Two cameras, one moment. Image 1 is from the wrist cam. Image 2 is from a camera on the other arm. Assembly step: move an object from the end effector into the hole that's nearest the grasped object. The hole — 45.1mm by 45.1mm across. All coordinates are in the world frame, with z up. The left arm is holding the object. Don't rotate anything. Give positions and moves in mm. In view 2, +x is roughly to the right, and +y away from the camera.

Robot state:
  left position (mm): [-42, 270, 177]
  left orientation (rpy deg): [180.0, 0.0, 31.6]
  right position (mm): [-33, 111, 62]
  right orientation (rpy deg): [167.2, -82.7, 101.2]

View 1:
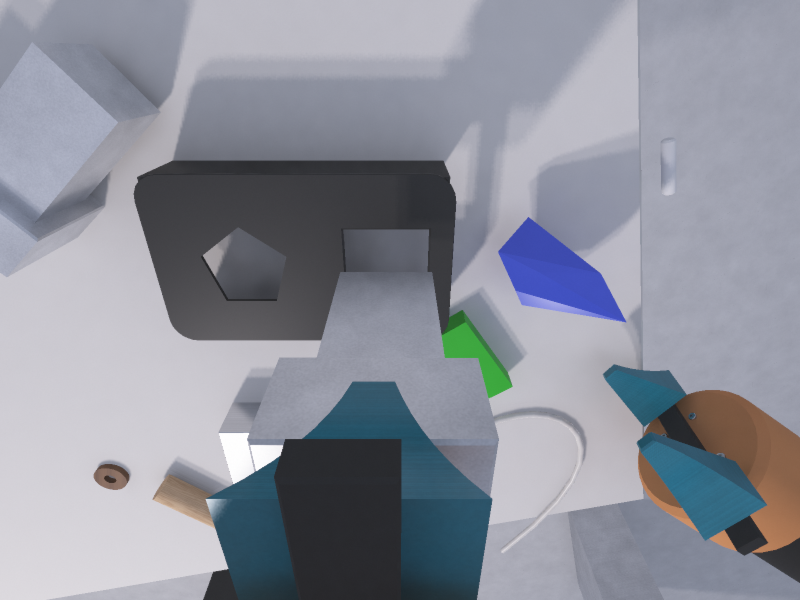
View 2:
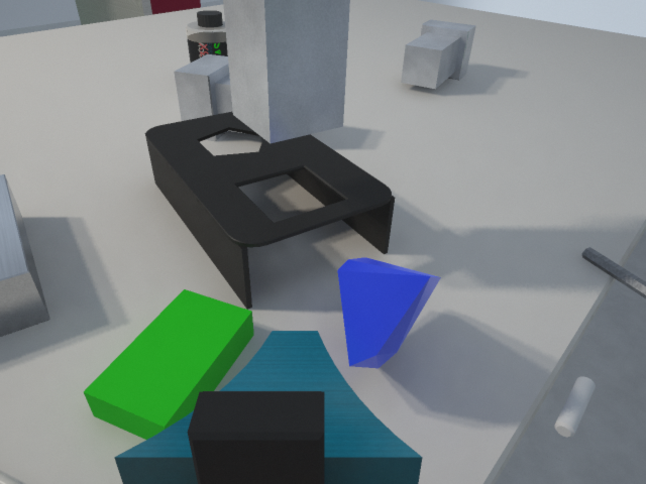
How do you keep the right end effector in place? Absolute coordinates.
[-33, 111, 62]
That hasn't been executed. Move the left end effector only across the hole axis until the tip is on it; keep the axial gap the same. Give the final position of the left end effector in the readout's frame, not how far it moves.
[-41, 272, 177]
